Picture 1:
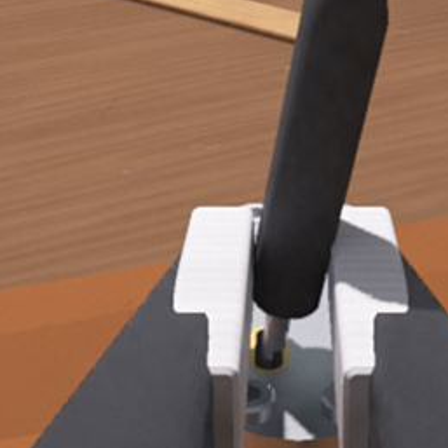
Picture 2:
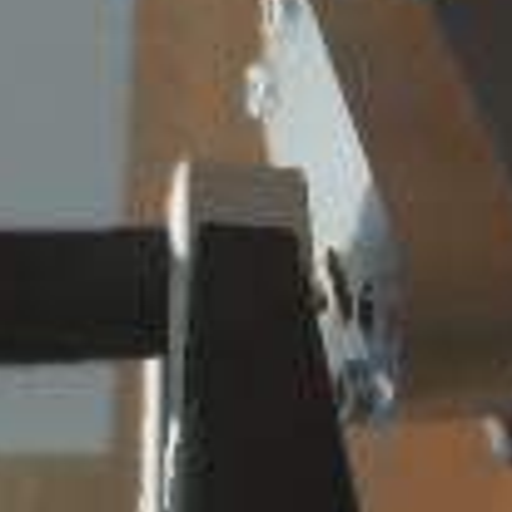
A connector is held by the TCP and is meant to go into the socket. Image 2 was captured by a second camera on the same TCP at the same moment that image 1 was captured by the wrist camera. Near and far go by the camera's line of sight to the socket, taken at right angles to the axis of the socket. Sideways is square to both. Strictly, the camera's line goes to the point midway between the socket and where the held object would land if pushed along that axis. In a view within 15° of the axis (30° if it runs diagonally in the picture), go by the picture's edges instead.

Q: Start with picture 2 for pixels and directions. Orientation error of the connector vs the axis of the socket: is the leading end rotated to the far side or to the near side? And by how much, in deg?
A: 16° to the far side
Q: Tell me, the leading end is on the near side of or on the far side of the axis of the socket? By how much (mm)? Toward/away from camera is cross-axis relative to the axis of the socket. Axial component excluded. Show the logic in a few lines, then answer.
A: Picture 2: leading end at (310, 279), socket at (338, 283)
Picture 1: leading end at (275, 327), socket at (269, 348)
Let g be the gap along the axis, d the offset away from picture 2's camera, and s the offset downward in picture 2
s ≈ -0.5 mm
In picture 2 it looks 2.6 mm out along the axis: 0.96 g + 0.29 d = 2.6
In picture 1 it looks 0.7 mm across the axis (right is positive): -0.72 d - 0.7 s = 0.7
Solving: g = 2.9 mm, d = -0.5 mm
Answer: 0.5 mm to the near side
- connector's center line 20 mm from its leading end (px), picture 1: (305, 187)
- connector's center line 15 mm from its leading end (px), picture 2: (161, 290)
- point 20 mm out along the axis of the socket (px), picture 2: (121, 288)
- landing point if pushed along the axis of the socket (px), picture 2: (340, 278)
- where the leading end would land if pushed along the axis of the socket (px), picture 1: (275, 348)
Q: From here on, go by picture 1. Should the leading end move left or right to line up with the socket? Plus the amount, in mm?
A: 0.7 mm left
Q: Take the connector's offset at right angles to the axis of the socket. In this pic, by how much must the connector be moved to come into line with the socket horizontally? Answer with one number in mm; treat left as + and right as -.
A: +0.7 mm
